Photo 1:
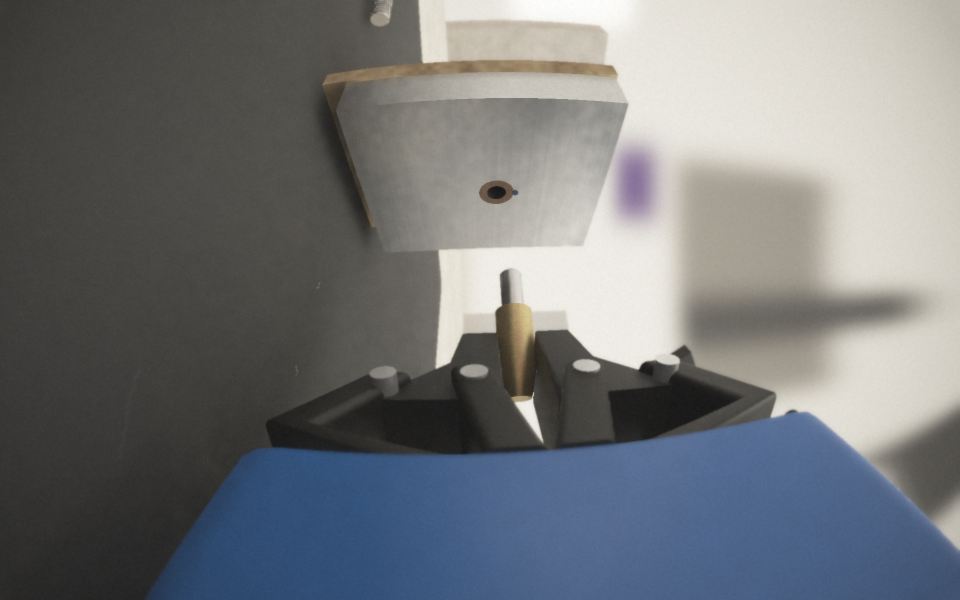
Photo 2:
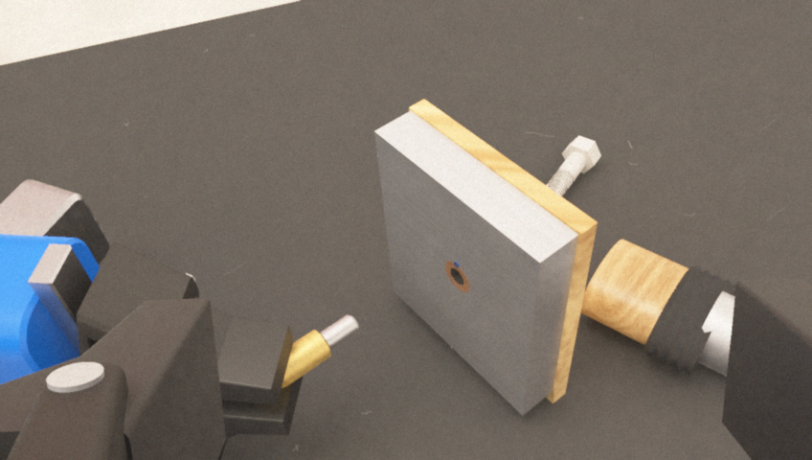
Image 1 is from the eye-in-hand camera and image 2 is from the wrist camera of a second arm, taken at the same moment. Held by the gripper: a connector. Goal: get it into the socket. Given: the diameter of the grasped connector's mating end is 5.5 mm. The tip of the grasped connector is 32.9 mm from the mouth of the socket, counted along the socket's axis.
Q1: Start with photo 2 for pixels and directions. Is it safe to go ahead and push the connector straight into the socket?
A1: Not yet. Move the connector 6.0 mm down in the image and 2.0 mm towards the camera. Then push it straight in.
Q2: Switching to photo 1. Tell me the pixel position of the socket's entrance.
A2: [496, 192]
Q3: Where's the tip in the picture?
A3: [510, 272]
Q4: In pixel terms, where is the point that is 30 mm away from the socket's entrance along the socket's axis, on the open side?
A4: [502, 275]
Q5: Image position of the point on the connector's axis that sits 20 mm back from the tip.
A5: [515, 346]
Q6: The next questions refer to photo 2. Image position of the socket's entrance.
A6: [457, 276]
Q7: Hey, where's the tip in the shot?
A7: [354, 321]
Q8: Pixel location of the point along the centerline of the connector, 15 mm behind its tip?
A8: [309, 351]
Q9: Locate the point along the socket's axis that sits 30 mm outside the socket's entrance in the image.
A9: [376, 332]
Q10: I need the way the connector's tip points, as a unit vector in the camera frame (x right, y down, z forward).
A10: [0.78, -0.49, 0.38]
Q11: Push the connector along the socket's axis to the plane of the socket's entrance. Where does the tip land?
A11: [443, 261]
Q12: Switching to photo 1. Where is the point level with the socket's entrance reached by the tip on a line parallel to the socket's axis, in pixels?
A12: [501, 178]
